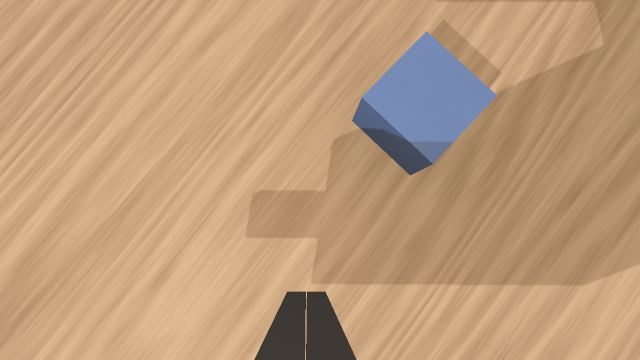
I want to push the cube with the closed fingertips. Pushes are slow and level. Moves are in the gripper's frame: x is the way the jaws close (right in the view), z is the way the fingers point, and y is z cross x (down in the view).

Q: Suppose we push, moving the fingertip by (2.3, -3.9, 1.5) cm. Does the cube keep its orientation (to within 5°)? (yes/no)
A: yes

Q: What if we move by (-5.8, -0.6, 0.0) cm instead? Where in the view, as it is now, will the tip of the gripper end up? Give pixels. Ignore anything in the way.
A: (51, 281)

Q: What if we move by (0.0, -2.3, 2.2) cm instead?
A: (307, 183)
